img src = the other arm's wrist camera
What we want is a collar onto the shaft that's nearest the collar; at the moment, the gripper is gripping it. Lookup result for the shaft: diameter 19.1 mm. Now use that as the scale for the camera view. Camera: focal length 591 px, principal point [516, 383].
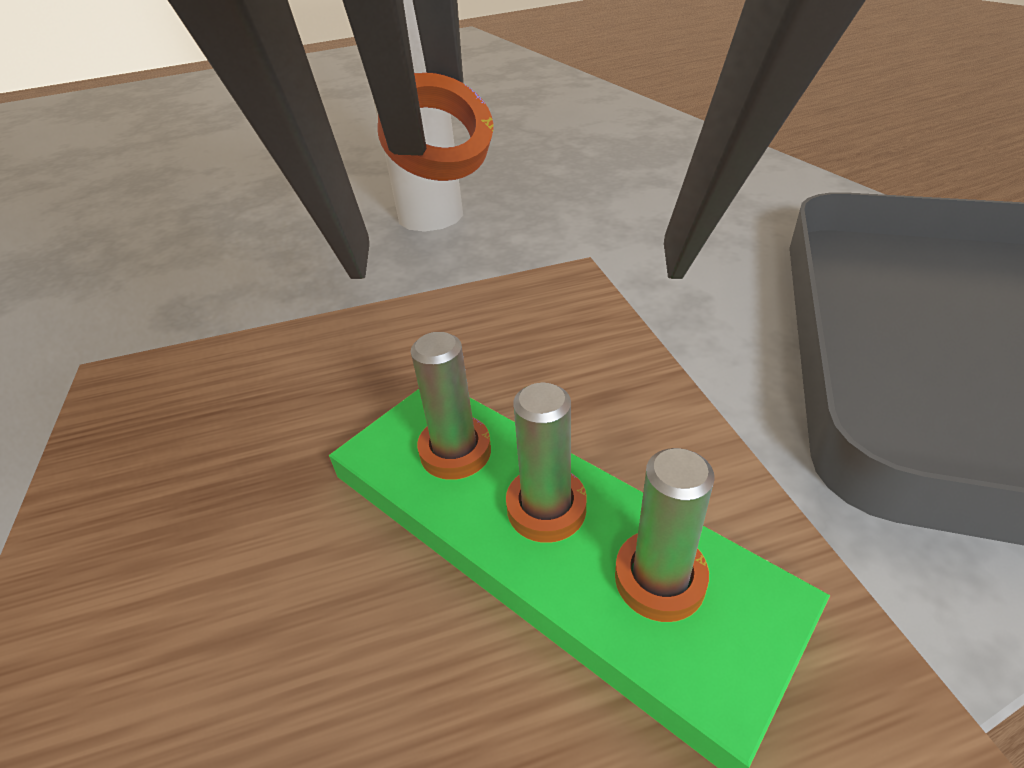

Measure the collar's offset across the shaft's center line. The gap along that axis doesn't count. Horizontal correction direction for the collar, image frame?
left
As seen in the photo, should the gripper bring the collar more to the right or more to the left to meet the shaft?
It should bring it more to the left.
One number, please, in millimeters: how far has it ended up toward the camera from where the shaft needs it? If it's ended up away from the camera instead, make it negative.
+5 mm
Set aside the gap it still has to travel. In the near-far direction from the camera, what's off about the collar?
It's too near the camera.
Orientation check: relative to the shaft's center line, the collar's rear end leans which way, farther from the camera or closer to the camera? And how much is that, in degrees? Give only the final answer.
29° closer
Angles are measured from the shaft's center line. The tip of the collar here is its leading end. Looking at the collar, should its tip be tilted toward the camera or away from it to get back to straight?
toward
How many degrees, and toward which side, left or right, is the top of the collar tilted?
13 degrees, right
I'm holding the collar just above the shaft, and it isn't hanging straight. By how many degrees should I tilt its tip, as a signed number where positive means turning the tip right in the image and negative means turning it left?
13°
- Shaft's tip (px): [435, 343]
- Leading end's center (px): [433, 136]
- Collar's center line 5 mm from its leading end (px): [436, 123]
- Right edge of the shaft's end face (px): [455, 340]
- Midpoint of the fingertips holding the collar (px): [430, 127]
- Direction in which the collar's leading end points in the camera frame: [-0.26, 0.37, 0.89]
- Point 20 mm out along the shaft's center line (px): [426, 298]
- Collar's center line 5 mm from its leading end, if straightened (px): [431, 118]
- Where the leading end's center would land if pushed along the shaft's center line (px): [464, 347]
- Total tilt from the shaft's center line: 32°
